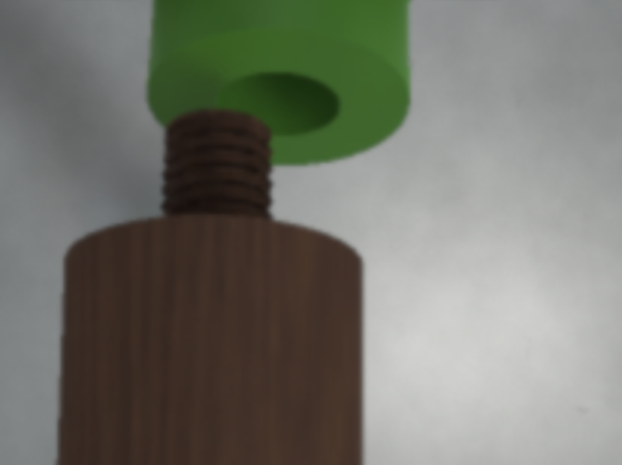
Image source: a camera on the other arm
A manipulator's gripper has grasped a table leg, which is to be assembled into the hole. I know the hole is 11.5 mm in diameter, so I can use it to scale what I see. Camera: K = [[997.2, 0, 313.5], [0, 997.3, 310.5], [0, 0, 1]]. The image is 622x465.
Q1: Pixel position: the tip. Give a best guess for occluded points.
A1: (218, 131)
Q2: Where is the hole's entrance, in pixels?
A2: (278, 105)
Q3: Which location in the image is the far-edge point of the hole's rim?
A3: (276, 136)
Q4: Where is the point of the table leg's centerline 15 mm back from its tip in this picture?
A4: (215, 290)
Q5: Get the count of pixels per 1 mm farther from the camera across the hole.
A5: 5.6
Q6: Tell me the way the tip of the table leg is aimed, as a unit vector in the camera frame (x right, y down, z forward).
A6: [-0.01, -0.96, 0.28]
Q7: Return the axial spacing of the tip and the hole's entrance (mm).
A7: 3.8
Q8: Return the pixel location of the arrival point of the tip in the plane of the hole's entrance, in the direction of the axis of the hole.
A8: (220, 95)
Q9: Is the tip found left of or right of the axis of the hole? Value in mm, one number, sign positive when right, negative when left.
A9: -5.4
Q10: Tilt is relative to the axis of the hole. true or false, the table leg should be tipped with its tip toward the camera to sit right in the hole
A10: false
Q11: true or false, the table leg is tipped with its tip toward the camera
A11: true
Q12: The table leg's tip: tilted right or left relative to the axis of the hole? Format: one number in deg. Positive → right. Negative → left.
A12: -1
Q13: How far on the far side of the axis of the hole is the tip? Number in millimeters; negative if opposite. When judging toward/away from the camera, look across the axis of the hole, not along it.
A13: -1.3
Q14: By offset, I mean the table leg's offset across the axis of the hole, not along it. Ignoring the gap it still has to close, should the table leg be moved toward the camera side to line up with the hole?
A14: No
